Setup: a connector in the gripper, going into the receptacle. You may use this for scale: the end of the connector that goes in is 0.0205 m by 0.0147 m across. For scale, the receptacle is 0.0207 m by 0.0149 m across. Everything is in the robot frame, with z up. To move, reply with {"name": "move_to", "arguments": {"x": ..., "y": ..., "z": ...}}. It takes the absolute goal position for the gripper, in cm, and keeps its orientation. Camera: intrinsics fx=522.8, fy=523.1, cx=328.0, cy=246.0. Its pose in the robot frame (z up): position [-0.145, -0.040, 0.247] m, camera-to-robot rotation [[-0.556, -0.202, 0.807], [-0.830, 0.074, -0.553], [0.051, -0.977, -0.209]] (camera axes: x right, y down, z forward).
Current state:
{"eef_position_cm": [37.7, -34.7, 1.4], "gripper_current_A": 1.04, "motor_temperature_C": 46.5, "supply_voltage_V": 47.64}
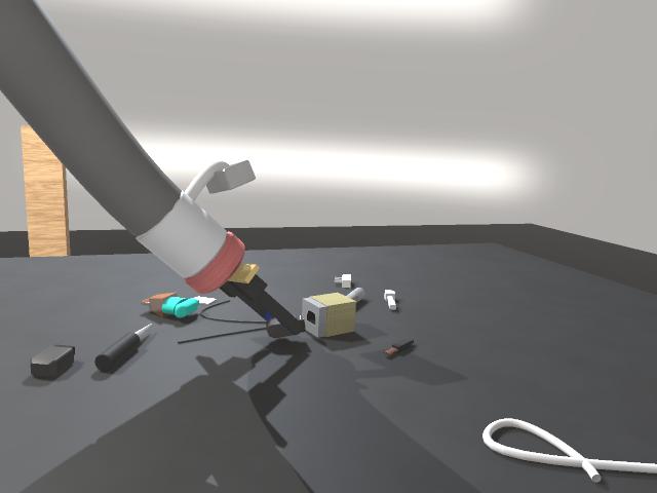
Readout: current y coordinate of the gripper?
-34.7
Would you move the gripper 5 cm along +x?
{"name": "move_to", "arguments": {"x": 42.7, "y": -34.7, "z": 1.4}}
